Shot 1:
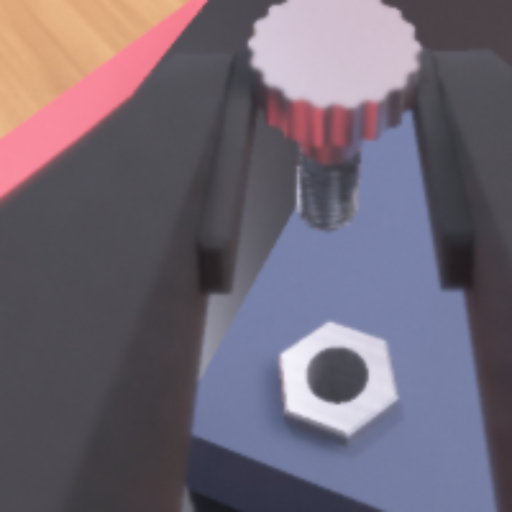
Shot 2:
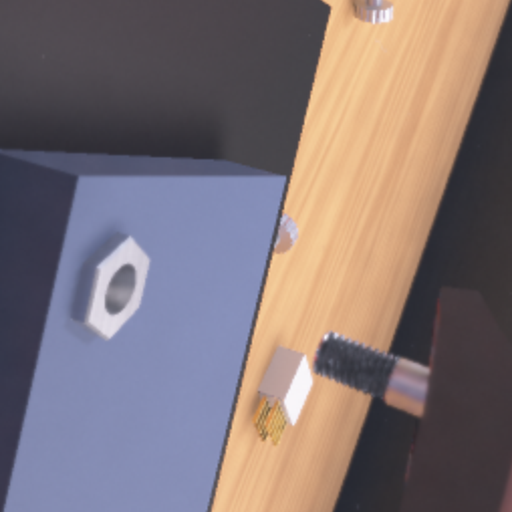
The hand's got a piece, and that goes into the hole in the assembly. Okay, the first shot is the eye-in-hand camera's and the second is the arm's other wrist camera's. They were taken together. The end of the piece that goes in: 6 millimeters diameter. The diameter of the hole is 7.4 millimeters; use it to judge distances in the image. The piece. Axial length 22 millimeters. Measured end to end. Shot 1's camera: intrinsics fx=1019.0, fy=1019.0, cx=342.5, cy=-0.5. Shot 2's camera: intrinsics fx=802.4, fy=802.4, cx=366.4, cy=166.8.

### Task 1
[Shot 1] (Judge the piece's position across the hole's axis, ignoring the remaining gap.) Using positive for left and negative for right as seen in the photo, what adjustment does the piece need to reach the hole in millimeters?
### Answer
-0.8 mm
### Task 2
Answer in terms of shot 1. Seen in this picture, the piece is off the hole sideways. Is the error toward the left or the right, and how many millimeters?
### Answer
Toward the left, 0.8 mm
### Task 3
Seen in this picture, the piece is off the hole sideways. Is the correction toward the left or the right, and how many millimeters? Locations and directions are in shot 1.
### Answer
Toward the right, 0.8 mm
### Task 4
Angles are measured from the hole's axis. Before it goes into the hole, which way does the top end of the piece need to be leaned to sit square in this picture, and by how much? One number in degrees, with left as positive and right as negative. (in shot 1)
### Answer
2.5°
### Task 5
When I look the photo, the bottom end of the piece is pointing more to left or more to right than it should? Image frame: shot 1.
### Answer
left
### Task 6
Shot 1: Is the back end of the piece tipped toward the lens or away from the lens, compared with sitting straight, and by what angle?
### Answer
Toward the lens, 2.4°
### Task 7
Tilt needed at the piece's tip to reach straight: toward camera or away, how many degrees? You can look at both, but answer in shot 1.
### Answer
Toward, 2.4°
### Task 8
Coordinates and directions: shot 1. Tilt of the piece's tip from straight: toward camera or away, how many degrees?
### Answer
Away, 2.4°
